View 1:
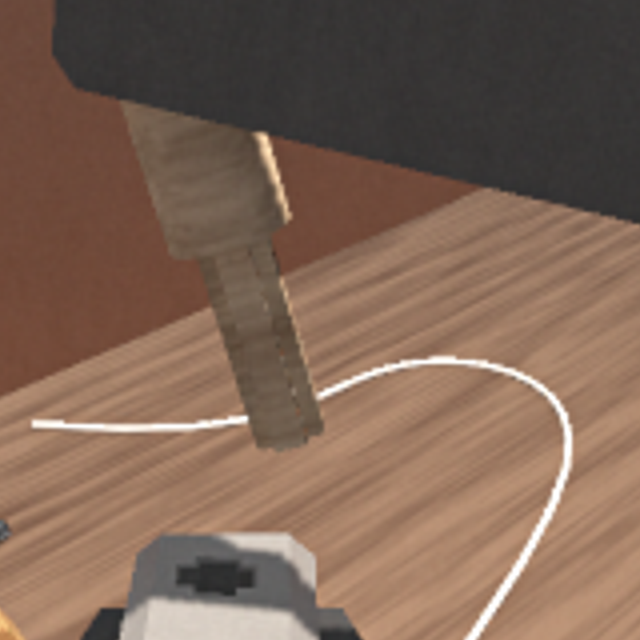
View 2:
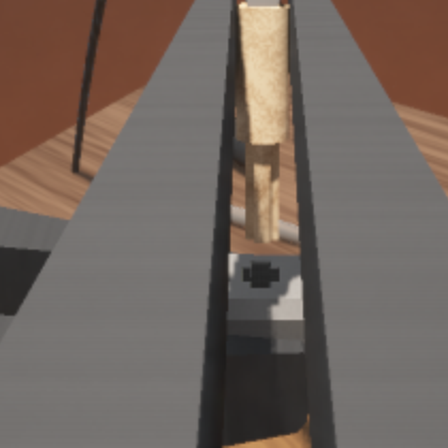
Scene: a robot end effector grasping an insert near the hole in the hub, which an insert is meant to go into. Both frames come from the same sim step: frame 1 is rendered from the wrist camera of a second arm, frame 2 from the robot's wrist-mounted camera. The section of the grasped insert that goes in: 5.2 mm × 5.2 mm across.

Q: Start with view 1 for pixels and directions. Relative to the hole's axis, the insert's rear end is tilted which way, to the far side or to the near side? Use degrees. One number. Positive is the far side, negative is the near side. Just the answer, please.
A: 1

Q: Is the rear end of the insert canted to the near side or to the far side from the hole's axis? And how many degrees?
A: far side, 1 degree

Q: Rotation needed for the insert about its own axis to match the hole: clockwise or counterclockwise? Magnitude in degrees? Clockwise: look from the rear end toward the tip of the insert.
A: 0 degrees

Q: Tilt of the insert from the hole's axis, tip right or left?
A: right

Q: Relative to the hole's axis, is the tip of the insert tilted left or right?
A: right
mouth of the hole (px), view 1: [216, 575]
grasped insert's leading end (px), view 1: [291, 436]
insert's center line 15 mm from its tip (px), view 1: [234, 248]
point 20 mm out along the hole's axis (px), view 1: [215, 332]
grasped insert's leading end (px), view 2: [262, 237]
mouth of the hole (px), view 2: [260, 273]
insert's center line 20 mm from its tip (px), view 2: [262, 111]
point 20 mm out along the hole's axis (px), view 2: [259, 171]
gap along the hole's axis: 11.8 mm
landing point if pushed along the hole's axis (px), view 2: [262, 298]
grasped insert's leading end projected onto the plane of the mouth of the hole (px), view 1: [289, 574]
